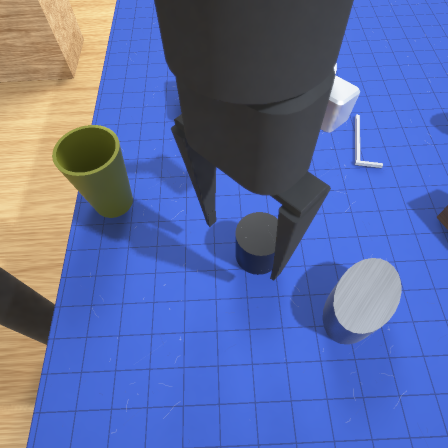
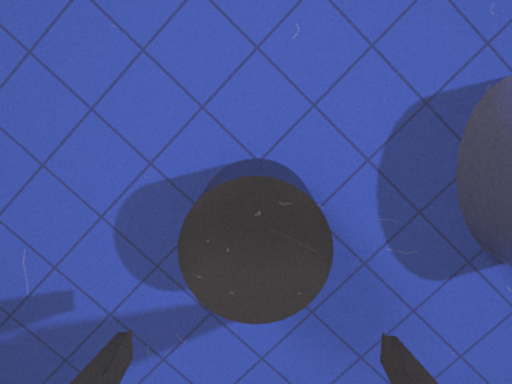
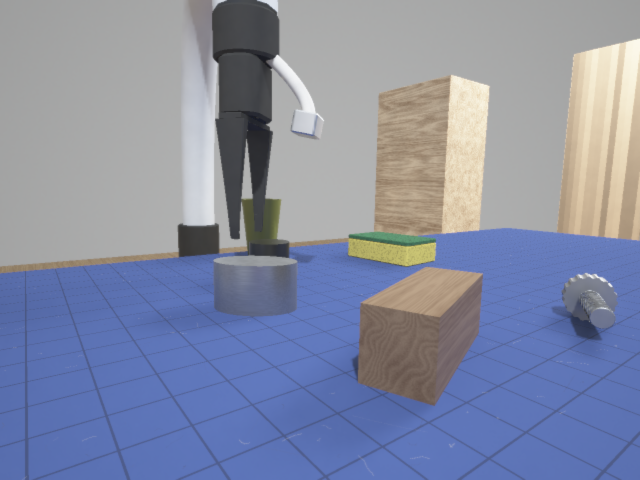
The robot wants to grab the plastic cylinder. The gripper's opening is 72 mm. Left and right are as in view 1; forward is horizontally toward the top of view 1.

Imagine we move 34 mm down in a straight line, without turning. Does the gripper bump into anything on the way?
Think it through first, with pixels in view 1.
Path of the gripper's tip: (242, 248) to (241, 264)
Height above the table: 52 mm to 18 mm
Nothing is in the way.
Answer: No.
